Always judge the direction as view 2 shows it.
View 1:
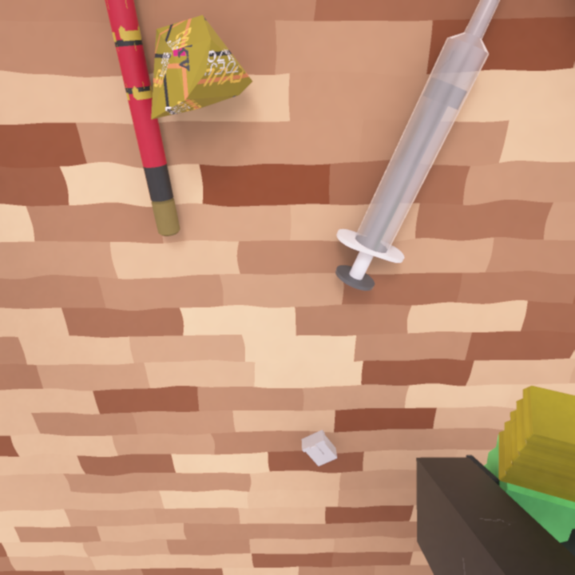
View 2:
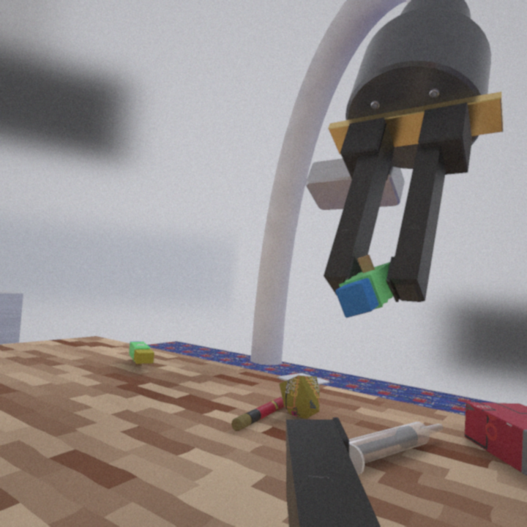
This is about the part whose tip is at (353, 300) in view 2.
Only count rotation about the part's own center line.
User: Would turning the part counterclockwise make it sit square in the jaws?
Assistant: No
